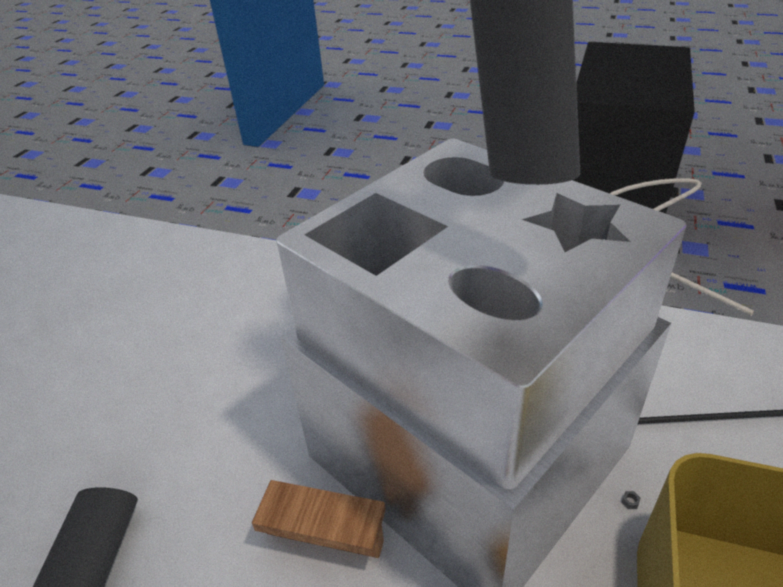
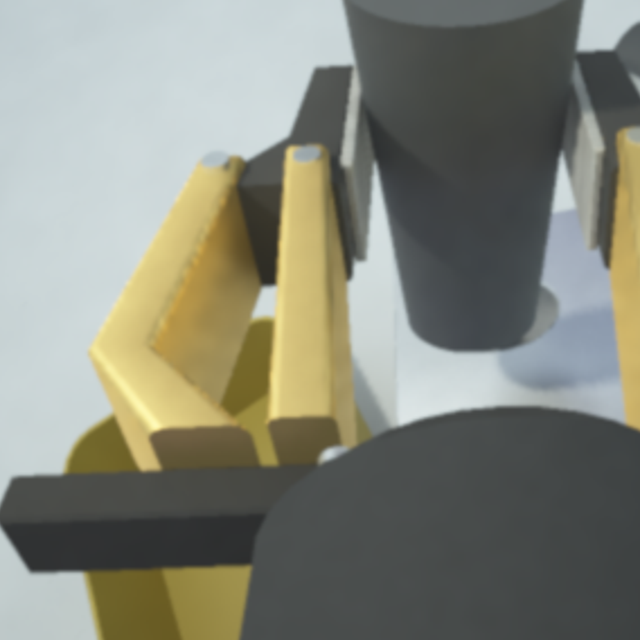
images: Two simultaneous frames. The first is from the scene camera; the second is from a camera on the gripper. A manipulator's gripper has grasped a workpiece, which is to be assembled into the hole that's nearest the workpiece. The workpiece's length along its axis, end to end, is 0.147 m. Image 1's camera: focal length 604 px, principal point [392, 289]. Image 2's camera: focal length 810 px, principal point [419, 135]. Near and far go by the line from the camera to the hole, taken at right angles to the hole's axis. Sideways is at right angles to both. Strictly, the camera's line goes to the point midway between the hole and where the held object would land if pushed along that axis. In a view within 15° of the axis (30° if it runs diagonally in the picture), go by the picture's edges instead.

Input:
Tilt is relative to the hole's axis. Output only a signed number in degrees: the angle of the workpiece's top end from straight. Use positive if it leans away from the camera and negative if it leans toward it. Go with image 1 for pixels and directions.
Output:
10

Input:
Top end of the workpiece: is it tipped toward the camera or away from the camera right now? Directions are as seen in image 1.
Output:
away

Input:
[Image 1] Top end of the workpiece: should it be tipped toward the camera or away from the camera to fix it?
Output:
toward

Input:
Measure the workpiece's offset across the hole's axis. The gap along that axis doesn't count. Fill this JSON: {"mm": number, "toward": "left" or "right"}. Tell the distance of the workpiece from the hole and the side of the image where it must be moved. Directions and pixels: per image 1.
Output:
{"mm": 11.4, "toward": "left"}

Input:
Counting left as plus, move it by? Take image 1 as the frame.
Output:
11.4 mm

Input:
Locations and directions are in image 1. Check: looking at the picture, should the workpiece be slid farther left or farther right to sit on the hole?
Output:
Farther left

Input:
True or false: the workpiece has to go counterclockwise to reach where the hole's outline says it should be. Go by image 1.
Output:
True.

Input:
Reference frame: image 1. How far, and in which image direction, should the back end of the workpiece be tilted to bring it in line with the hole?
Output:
10° to the right

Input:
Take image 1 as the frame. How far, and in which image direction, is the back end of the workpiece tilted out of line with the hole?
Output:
10° to the left

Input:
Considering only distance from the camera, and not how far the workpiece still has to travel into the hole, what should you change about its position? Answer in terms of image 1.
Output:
Move it closer to the camera

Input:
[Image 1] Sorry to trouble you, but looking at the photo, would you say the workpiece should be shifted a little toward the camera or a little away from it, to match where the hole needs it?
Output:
toward

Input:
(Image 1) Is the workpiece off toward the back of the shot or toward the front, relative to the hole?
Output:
Toward the back
